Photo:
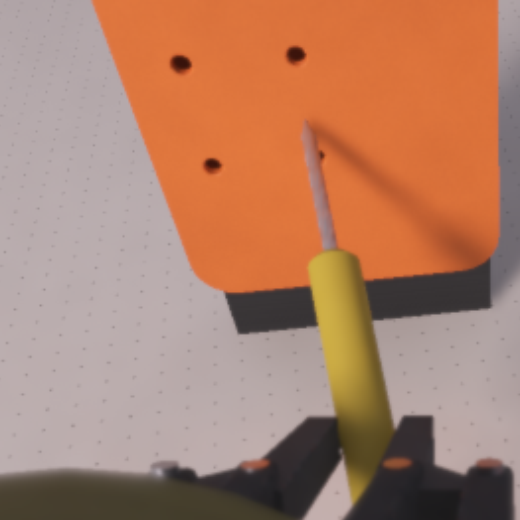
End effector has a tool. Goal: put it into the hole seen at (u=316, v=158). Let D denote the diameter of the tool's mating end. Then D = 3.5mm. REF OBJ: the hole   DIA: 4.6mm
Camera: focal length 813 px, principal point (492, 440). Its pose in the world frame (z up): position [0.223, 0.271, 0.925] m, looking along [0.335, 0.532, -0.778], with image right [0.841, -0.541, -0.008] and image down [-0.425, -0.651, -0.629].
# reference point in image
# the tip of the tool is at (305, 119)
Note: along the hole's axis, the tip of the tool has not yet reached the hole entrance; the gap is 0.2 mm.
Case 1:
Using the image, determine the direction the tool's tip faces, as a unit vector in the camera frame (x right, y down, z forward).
[-0.23, -0.93, 0.30]

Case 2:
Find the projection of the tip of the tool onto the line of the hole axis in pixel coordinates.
(316, 158)

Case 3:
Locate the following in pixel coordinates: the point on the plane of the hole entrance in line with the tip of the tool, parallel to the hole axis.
(305, 119)

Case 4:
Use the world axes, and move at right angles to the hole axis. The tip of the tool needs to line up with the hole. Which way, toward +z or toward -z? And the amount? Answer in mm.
10.8 mm -z

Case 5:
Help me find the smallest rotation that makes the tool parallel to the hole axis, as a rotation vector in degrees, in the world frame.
[-19, 9, -6]

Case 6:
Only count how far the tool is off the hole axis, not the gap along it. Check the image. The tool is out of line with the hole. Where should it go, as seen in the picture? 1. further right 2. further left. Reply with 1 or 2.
1

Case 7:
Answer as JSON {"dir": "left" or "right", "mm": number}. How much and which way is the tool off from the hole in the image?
{"dir": "left", "mm": 2.8}

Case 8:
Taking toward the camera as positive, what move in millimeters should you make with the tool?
-10.5 mm

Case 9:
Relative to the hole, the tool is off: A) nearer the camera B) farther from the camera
A

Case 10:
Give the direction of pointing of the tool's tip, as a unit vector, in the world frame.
[0.30, 0.89, 0.35]

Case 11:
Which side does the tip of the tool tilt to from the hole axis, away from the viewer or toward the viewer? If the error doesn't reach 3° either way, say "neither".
Toward

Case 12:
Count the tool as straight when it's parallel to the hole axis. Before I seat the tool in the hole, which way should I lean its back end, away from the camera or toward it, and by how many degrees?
Toward the camera, by 19.5 degrees.

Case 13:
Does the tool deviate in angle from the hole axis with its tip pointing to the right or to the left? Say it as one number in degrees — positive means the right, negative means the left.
-8.8

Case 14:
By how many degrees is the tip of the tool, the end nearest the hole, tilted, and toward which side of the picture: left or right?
8.8° to the left
